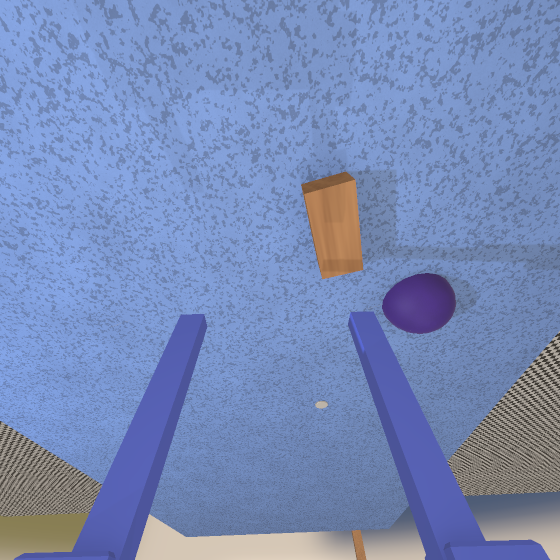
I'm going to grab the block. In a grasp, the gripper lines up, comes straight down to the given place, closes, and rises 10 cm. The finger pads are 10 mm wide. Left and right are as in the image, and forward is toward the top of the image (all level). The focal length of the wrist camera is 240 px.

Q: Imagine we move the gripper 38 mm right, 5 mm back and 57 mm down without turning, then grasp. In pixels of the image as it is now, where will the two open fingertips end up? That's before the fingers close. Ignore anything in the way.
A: [271, 272] and [376, 270]

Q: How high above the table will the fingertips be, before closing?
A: 34 mm

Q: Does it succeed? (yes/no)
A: no
